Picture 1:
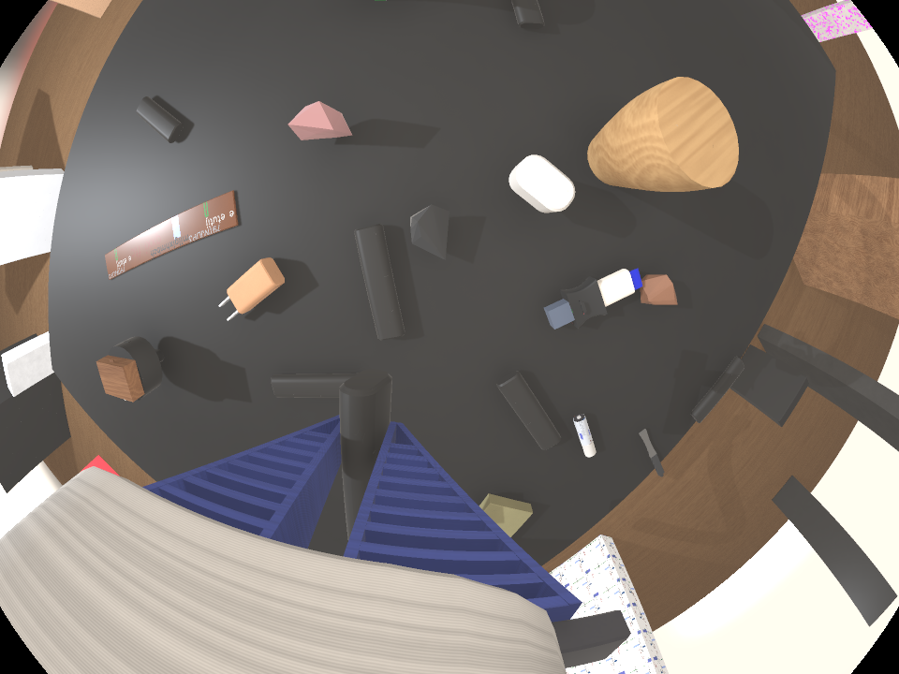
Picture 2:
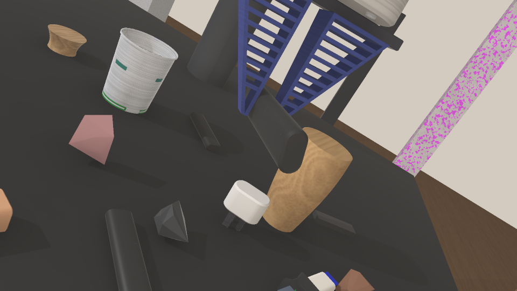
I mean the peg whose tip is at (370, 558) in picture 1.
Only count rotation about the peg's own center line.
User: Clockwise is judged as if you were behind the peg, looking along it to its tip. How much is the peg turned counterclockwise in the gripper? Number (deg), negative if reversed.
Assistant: -15
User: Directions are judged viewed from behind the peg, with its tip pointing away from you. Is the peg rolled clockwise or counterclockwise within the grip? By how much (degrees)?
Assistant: Clockwise, 15 degrees
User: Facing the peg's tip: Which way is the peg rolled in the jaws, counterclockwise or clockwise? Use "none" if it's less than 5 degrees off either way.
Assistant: Counterclockwise
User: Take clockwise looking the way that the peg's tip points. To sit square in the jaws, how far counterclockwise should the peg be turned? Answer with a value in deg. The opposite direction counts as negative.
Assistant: 15
